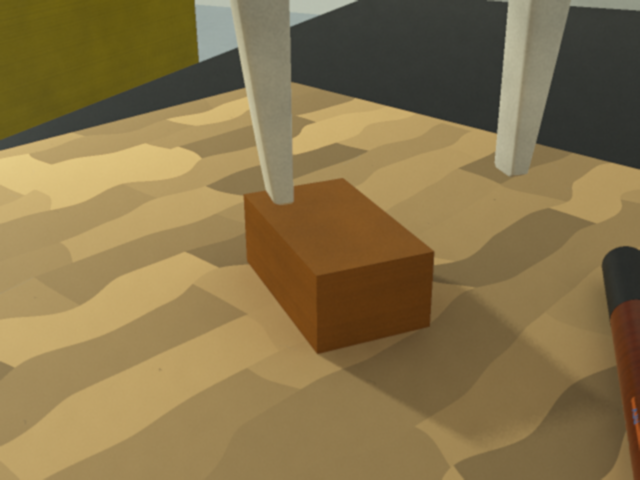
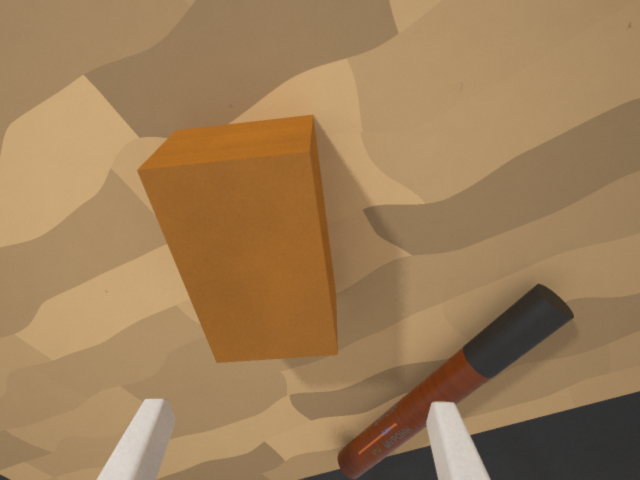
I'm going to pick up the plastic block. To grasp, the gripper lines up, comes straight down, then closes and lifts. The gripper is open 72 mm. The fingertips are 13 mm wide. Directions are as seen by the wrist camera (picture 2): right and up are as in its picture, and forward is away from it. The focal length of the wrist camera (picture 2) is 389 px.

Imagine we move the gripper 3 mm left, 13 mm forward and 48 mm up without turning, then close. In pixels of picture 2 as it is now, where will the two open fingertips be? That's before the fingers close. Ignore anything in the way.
(178, 238) and (408, 239)

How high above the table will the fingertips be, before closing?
15 mm

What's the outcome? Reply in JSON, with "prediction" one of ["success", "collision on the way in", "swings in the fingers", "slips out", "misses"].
{"prediction": "success"}

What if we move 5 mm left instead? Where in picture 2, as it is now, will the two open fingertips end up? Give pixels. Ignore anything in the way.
(153, 409) and (409, 412)

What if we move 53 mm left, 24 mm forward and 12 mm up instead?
(43, 343) and (253, 345)

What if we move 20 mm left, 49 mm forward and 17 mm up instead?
(168, 314) and (344, 316)
